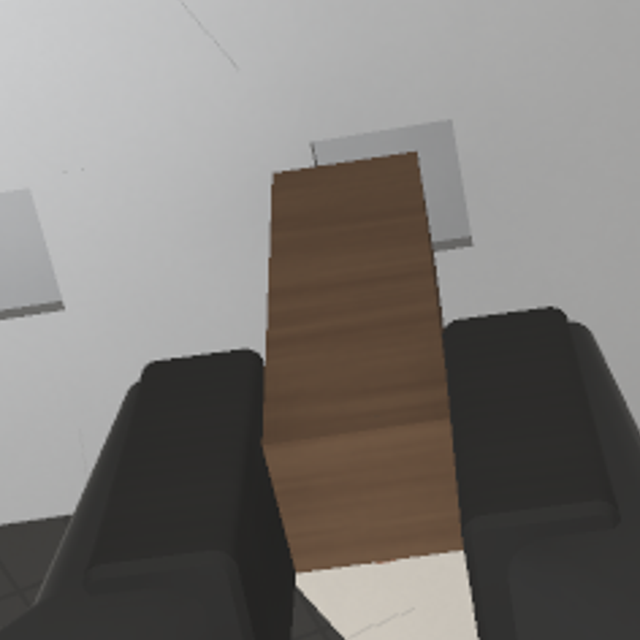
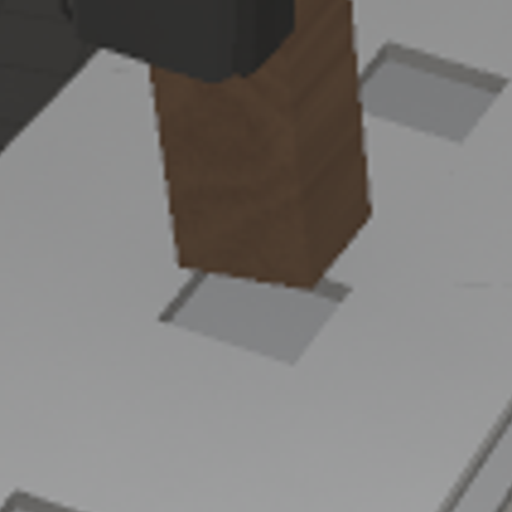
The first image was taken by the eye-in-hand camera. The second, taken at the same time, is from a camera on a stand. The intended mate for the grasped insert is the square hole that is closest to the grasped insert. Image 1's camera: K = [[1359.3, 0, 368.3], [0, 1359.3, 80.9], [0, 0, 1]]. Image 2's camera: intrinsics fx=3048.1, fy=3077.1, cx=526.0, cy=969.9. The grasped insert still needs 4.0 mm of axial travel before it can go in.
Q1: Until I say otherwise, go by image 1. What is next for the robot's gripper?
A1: Swing the grasped insert's back end 2° left and 10° towards the camera, pivoting on its tip. Shift the grasped insert 3.1 mm right. Then slide it straight in.
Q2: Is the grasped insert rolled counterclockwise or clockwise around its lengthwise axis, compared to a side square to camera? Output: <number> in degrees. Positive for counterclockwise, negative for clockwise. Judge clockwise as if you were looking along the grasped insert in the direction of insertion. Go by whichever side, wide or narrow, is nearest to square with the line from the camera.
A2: 7
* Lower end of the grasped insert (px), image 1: (356, 220)
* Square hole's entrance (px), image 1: (392, 194)
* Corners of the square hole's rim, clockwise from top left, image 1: (310, 142), (451, 119), (473, 246), (336, 267)
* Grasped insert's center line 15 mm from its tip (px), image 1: (362, 343)
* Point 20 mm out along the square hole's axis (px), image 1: (397, 316)
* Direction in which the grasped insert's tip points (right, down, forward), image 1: [-0.04, -0.50, 0.86]
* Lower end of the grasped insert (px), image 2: (275, 241)
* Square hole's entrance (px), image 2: (255, 303)
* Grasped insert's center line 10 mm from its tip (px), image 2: (262, 127)
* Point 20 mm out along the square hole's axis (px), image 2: (269, 80)
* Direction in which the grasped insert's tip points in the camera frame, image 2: [0.05, 0.71, 0.70]
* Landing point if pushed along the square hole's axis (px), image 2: (273, 284)
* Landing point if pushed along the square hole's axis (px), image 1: (356, 199)
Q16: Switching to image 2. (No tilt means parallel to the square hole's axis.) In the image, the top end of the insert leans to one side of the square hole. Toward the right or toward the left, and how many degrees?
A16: Toward the left, 9°
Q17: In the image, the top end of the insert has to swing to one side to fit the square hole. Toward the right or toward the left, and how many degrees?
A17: Toward the right, 9°
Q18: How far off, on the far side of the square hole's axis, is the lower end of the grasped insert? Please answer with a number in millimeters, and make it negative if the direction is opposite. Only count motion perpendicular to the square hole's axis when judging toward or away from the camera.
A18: 2.8
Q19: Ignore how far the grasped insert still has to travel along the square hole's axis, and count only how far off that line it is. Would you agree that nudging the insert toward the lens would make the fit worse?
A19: No
